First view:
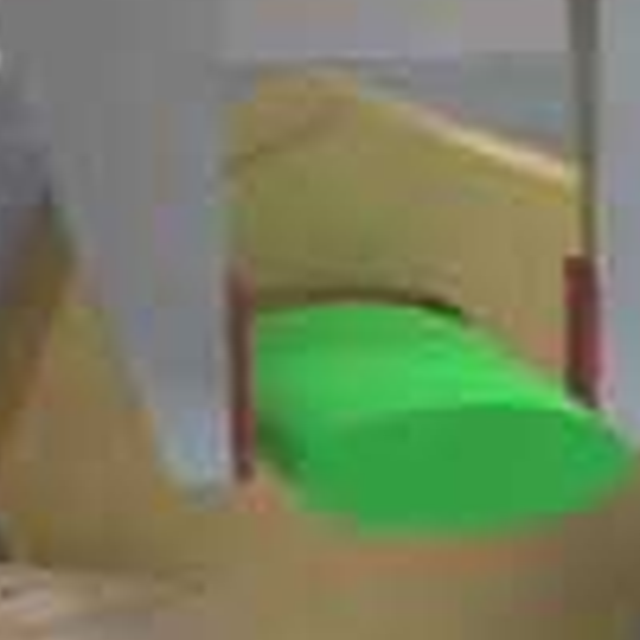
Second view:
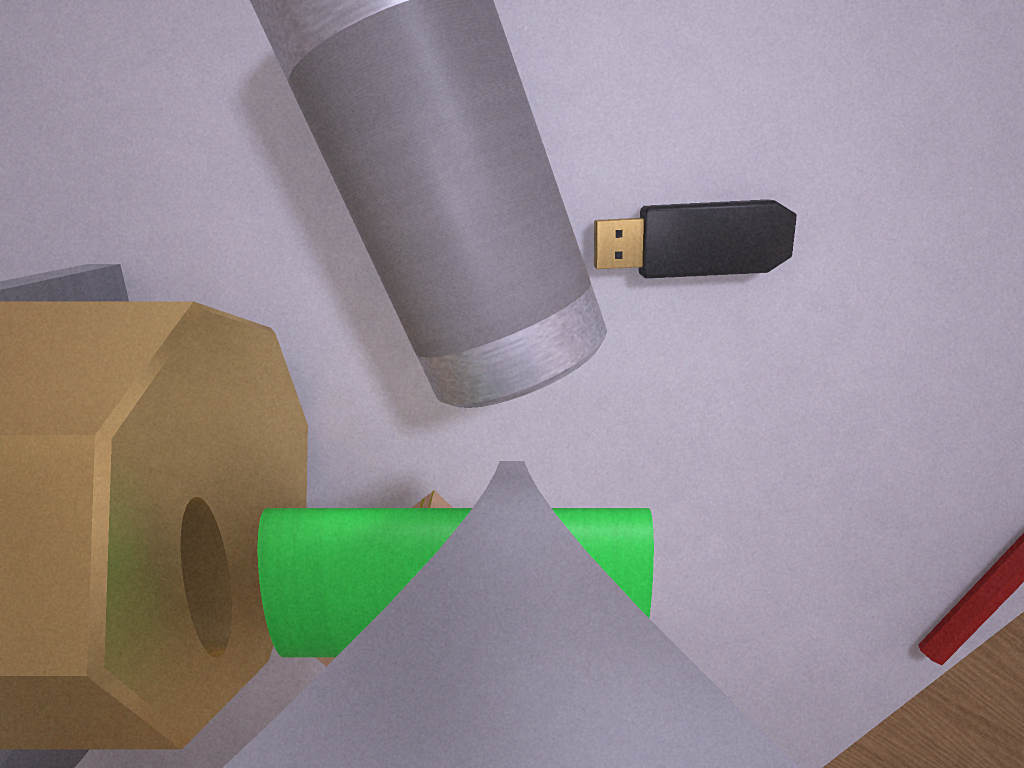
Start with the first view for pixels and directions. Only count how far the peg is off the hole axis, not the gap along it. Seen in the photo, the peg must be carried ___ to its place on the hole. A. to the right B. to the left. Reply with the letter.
A

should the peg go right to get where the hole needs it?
yes
